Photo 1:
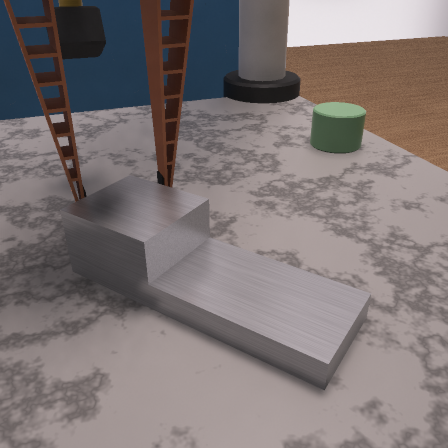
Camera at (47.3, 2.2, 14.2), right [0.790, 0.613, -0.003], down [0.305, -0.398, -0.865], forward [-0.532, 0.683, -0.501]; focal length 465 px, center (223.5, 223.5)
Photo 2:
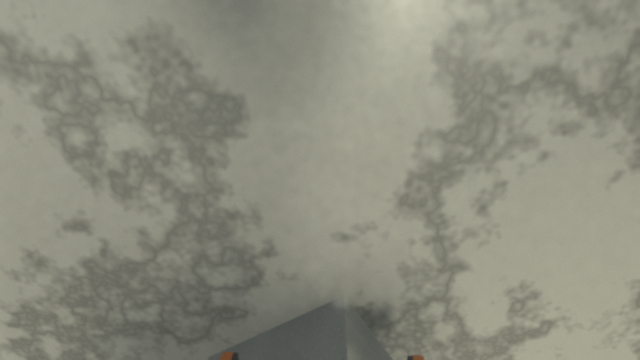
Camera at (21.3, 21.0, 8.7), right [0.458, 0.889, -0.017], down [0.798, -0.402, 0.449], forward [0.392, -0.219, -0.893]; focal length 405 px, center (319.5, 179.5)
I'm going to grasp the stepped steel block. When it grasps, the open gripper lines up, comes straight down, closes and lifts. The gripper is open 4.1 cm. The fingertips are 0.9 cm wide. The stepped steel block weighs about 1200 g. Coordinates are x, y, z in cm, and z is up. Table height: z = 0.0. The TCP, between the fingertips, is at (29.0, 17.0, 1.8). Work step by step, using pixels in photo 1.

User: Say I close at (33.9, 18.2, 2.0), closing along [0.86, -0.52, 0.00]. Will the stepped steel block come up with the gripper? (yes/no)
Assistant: Open fingertips: (196, 209) and (222, 246)
Their height above the table: 2.0 cm
Way in: clear.
The fingers overlap it by 1.7 cm from their tips.
They meet a corner or a slope.
That's too steep for friction to hold.
Answer: no
